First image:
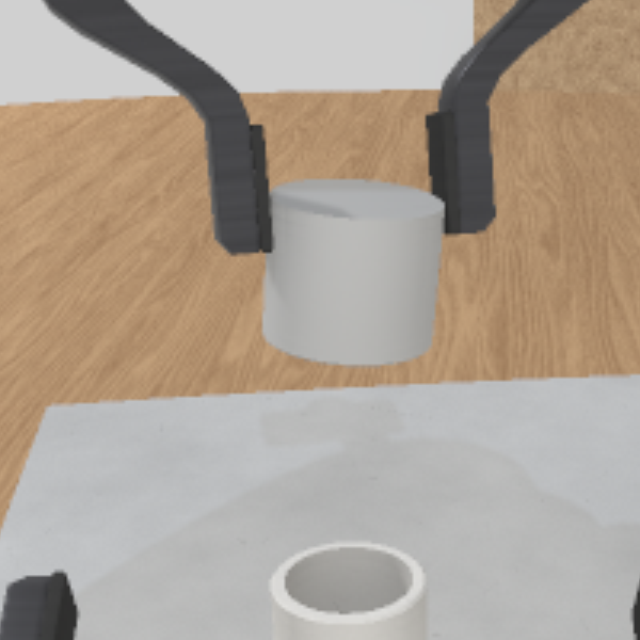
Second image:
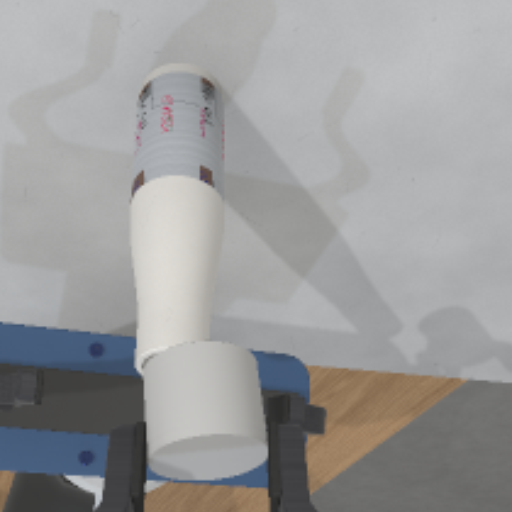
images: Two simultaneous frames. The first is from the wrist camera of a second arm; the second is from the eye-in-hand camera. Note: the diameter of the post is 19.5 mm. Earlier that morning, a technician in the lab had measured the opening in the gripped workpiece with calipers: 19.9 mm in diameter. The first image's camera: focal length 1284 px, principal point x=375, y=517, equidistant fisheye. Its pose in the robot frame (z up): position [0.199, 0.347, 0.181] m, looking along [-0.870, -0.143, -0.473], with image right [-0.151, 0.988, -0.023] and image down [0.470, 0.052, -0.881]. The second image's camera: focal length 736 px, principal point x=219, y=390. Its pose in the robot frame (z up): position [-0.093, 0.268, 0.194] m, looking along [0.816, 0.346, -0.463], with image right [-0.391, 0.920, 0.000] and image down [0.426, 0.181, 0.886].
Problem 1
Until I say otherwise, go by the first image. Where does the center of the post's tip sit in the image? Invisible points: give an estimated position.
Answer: x=348, y=579
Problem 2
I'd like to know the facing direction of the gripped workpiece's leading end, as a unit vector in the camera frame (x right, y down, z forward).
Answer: [-0.07, 0.89, 0.46]
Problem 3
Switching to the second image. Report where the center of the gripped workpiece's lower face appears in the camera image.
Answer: x=200, y=369
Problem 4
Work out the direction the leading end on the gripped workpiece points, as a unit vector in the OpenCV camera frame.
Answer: [-0.10, -0.89, 0.45]
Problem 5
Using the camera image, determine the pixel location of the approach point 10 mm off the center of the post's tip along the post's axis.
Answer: x=171, y=401
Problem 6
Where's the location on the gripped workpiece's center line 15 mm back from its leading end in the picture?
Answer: x=206, y=435
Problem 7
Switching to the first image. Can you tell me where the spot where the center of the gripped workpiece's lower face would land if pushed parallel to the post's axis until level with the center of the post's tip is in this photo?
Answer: x=351, y=459
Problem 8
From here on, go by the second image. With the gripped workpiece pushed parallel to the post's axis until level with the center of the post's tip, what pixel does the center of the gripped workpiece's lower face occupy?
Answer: x=201, y=294
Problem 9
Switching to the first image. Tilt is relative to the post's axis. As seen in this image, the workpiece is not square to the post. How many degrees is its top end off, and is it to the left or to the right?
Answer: 6 degrees, to the right
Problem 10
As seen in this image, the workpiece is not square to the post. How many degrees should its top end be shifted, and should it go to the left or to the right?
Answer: 6 degrees, to the left
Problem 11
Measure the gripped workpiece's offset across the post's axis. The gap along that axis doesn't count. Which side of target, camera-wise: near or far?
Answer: Far.
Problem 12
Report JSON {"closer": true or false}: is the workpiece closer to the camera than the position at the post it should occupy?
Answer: {"closer": false}
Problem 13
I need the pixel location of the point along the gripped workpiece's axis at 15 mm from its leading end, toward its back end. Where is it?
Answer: x=354, y=234
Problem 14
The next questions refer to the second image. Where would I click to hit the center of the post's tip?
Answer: x=172, y=367
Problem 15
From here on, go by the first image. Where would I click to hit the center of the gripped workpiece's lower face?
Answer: x=347, y=336
